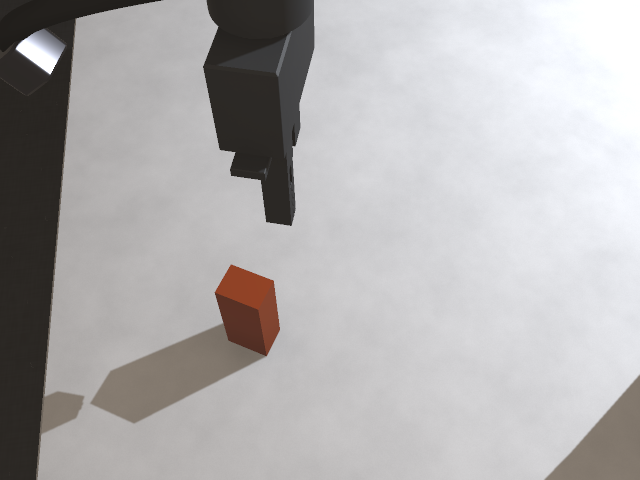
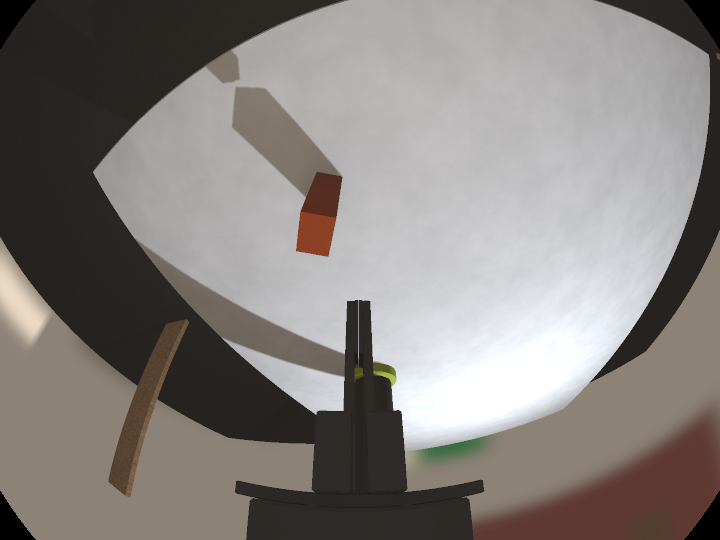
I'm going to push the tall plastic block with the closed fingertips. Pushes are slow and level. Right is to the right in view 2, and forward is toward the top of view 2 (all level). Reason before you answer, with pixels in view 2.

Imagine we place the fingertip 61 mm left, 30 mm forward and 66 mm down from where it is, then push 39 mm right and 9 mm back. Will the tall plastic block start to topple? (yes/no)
Center of mass: [321, 209]
Path: [277, 214] to [328, 223]
The push is 62 mm up, and the edge of the base is 12 mm past the center of mass.
Tipping takes table friction over about 0.2, and most tables have more.
Answer: yes
